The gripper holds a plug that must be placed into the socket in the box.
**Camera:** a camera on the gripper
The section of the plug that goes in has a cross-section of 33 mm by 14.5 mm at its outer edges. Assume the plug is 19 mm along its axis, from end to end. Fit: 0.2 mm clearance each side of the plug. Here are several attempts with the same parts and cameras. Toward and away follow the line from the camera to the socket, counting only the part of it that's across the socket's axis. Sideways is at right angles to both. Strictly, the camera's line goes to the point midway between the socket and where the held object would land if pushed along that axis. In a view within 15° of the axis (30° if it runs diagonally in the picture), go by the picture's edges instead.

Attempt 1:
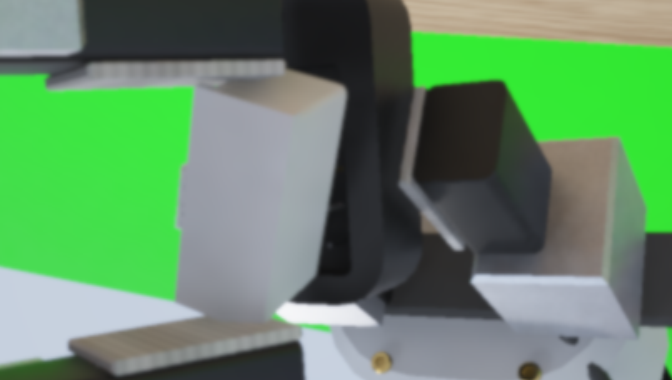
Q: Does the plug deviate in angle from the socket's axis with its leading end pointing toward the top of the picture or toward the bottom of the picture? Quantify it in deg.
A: Up, 15°
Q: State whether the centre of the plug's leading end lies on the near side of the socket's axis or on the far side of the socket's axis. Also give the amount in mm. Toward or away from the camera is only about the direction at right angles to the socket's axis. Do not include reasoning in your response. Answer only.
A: Far side, 0.1 mm
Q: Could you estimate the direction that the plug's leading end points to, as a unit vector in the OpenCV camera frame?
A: [0.46, -0.36, 0.81]

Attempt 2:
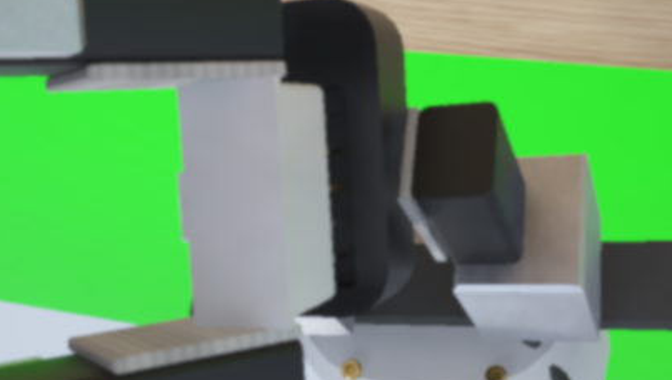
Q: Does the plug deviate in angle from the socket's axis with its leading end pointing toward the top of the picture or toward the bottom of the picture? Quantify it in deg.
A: 0°
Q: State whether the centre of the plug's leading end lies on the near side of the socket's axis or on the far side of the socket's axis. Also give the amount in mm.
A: 0.0 mm
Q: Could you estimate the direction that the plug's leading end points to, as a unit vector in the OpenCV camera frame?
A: [0.40, -0.11, 0.91]

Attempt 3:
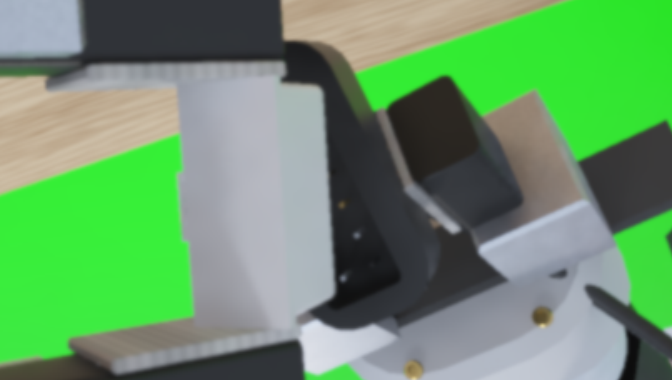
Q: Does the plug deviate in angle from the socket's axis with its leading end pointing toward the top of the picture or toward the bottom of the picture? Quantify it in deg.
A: Down, 7°
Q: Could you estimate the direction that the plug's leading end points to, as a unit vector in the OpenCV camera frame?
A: [0.40, -0.11, 0.91]

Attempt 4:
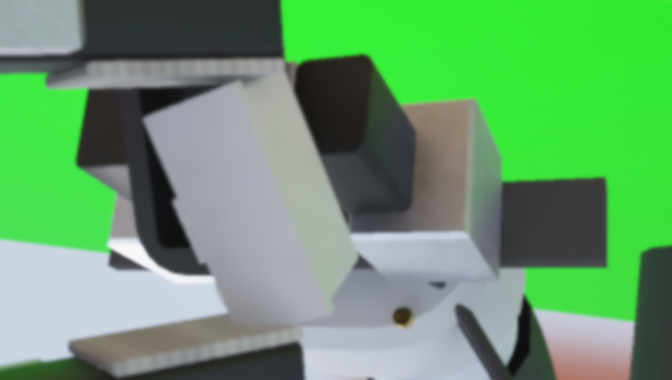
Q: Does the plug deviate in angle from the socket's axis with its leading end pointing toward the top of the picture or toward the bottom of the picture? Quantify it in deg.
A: Up, 8°
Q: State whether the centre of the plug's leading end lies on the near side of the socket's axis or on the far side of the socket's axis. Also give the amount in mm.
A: Near side, 16.5 mm
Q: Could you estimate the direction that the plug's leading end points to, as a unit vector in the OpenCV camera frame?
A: [0.34, -0.33, 0.88]

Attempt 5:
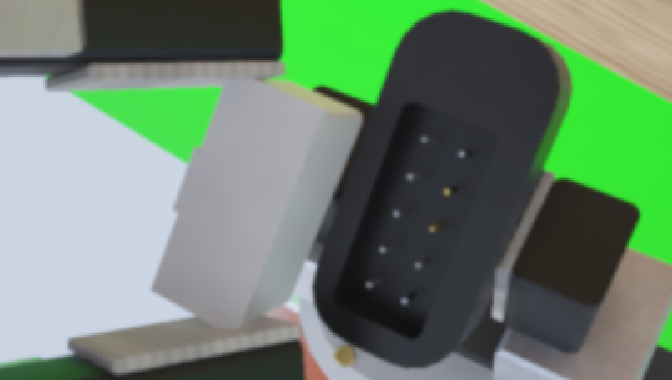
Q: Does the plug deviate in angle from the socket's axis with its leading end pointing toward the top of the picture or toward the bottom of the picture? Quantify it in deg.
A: 0°
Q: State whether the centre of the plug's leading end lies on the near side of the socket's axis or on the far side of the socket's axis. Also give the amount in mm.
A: Far side, 18.2 mm
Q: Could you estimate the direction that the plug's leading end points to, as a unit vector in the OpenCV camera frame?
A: [0.40, -0.11, 0.91]

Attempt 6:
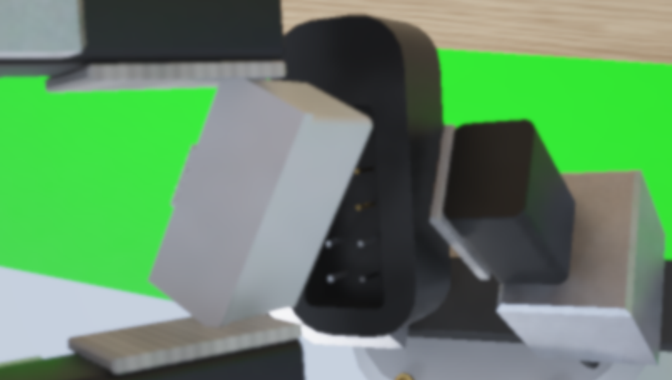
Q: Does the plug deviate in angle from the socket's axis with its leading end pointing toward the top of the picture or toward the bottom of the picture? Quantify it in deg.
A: Down, 3°
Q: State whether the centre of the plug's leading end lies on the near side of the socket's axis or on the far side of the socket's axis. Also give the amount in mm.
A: Far side, 0.7 mm
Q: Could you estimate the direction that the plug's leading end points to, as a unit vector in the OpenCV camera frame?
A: [0.59, -0.07, 0.80]

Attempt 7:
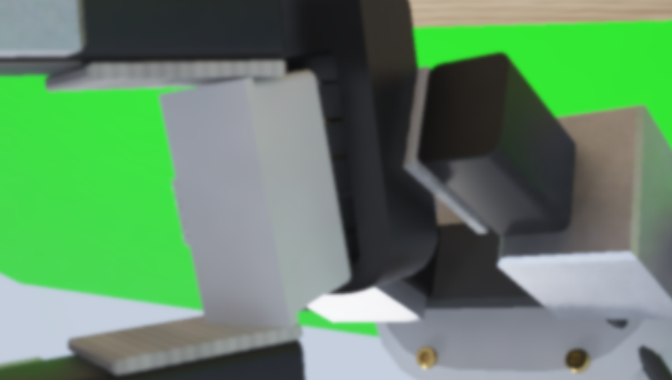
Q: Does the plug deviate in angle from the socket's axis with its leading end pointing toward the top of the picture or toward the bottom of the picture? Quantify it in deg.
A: Up, 7°
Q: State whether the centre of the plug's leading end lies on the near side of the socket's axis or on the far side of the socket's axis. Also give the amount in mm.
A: Far side, 0.5 mm
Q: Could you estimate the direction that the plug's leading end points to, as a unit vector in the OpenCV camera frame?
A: [0.54, -0.24, 0.81]

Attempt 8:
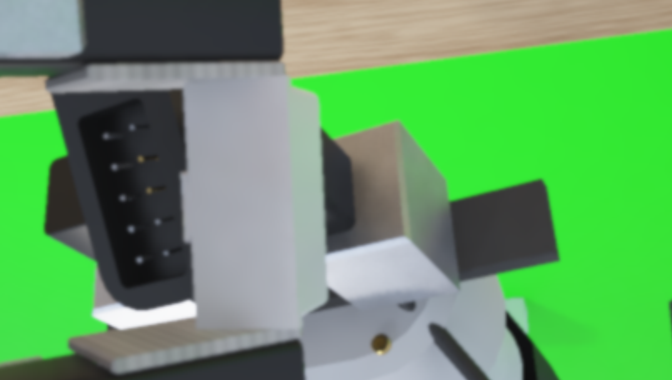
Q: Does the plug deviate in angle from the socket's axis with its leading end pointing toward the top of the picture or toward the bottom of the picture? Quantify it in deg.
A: Down, 3°
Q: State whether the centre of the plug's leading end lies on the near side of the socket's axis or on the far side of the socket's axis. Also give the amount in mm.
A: Near side, 34.2 mm
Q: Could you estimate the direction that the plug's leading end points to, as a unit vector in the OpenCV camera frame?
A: [0.29, -0.05, 0.96]
